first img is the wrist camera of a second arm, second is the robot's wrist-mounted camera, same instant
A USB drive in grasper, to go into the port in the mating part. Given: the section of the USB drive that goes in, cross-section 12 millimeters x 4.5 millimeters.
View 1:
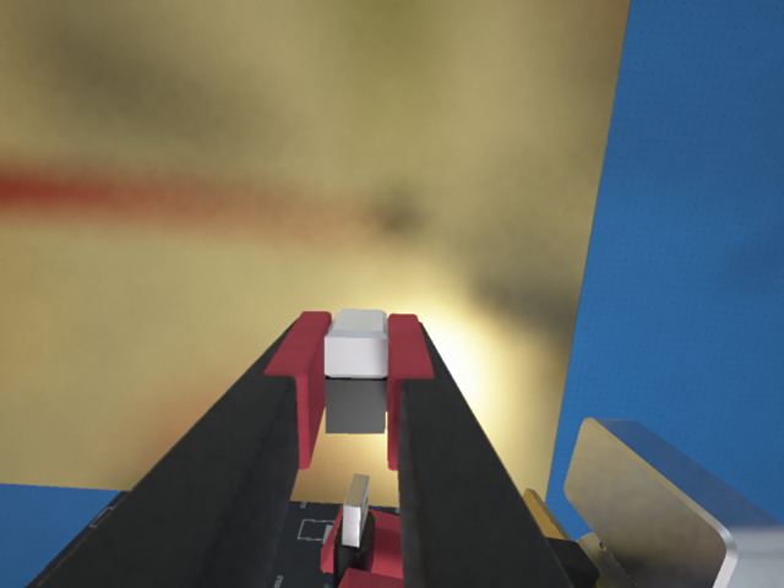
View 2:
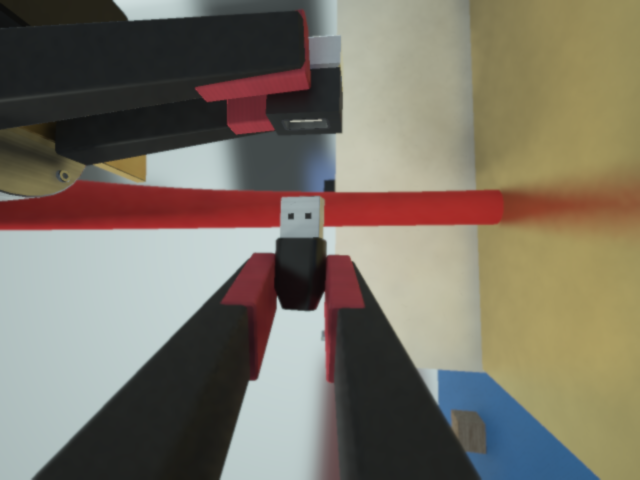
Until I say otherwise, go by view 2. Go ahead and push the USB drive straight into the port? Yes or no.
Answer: No. Twist the USB drive 9° clockwise, as seen from its rear end. Then push it straight in.
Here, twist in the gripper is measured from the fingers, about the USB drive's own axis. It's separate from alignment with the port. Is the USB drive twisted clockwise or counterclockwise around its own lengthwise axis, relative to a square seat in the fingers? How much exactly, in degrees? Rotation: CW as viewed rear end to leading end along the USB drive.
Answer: 17° counterclockwise
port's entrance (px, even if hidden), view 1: x=358, y=410
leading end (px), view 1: x=357, y=488
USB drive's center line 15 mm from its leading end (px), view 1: x=355, y=536
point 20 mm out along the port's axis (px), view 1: x=356, y=479
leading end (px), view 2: x=302, y=198
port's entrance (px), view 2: x=306, y=124
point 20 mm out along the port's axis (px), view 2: x=303, y=189
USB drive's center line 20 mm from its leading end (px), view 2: x=300, y=266
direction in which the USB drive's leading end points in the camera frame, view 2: [0.03, -1.00, 0.09]
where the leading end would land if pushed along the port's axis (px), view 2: x=305, y=124
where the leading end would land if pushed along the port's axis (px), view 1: x=358, y=410
